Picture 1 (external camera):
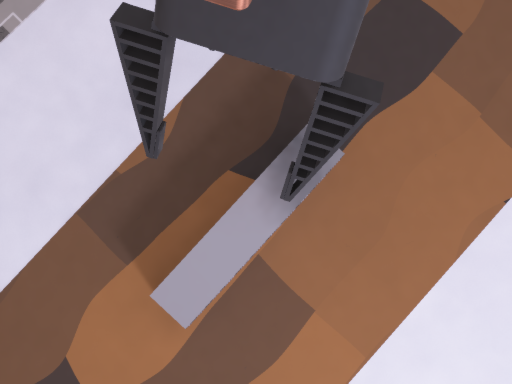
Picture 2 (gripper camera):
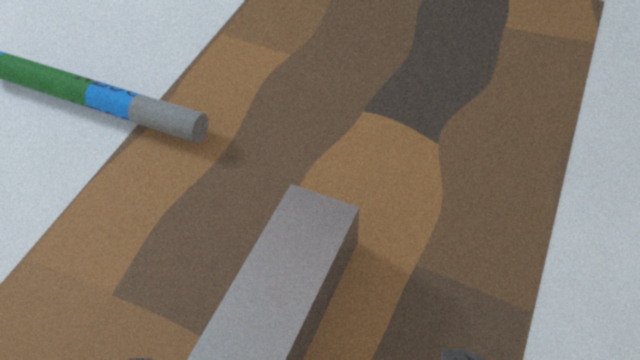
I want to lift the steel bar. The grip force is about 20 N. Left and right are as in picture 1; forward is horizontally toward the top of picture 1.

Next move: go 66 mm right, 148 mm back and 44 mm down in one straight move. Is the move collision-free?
Yes
